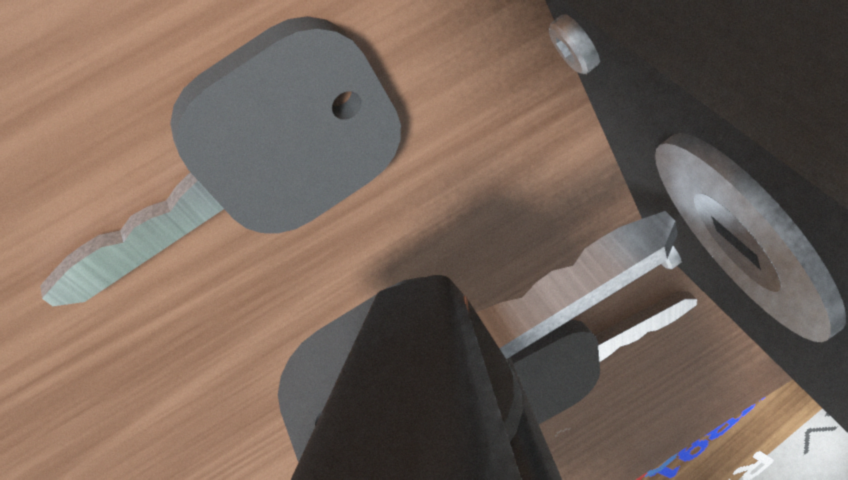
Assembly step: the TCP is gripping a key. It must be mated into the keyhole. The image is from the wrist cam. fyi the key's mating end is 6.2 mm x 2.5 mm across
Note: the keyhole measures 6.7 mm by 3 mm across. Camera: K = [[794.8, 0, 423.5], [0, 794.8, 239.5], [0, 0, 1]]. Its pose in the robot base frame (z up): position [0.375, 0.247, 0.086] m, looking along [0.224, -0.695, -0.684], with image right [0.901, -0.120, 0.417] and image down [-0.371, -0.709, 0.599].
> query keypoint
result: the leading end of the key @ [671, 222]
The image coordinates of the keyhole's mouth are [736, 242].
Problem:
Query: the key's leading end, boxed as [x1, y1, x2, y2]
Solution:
[665, 210, 677, 234]

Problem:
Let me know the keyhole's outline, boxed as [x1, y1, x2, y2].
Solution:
[711, 214, 761, 270]

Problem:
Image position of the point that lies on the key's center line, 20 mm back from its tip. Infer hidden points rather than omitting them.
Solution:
[523, 313]

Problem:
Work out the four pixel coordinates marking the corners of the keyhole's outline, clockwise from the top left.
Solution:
[711, 214], [757, 255], [761, 270], [716, 230]

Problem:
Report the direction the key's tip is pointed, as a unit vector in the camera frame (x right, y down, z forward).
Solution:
[0.85, -0.52, 0.02]

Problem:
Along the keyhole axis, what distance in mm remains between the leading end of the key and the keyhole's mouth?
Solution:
1.3 mm

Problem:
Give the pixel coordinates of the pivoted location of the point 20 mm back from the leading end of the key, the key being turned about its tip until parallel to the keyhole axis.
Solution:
[531, 327]

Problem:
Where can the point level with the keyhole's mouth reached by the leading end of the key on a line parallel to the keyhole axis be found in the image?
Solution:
[680, 215]

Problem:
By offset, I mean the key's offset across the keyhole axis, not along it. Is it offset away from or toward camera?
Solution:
Away

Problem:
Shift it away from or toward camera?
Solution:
Toward

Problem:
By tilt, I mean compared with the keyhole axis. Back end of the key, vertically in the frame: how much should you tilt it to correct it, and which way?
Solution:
5°, down

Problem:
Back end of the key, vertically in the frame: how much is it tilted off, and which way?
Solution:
5°, up

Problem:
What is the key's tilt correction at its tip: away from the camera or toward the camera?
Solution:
The tip needs 5° toward the camera.

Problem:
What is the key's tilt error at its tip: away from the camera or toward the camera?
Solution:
The tip is off by 5° away from the camera.

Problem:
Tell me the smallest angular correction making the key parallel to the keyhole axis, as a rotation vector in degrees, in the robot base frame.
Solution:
[-1, 2, 7]

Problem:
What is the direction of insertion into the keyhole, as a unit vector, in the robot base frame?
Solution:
[0.93, 0.37, 0.00]

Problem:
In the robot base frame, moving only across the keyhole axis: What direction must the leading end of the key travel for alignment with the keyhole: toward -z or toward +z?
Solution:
+z

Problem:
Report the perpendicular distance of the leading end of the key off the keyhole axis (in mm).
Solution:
12.6
